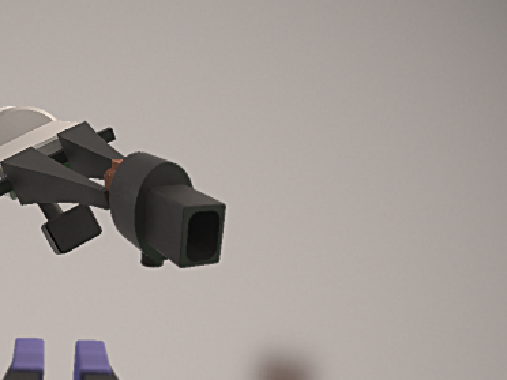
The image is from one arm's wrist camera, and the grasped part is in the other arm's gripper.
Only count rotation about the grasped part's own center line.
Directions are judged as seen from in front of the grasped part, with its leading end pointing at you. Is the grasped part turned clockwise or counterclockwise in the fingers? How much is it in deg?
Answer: Clockwise, 19 degrees

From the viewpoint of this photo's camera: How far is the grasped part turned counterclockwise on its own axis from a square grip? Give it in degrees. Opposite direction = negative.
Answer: -19

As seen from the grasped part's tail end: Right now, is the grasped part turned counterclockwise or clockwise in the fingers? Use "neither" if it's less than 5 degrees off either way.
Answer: Counterclockwise

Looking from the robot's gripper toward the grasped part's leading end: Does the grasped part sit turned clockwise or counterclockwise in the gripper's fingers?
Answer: Counterclockwise
